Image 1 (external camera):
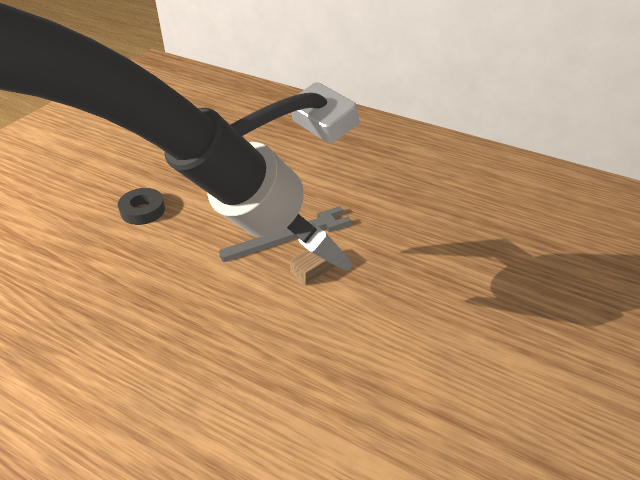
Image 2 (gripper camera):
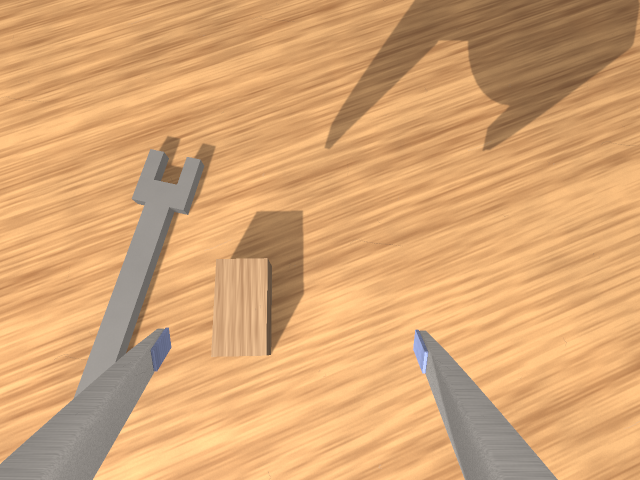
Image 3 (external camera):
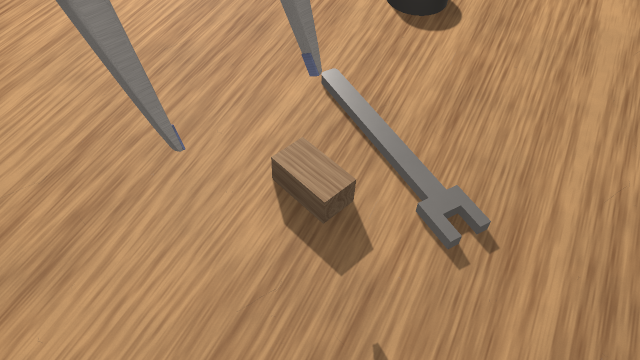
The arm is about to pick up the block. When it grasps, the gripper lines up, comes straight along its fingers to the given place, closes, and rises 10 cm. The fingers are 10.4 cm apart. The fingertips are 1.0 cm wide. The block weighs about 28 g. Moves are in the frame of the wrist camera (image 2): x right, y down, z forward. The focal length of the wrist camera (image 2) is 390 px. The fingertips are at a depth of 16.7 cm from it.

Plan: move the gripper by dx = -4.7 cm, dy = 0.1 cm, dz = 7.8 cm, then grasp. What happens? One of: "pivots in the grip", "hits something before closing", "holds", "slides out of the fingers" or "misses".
holds
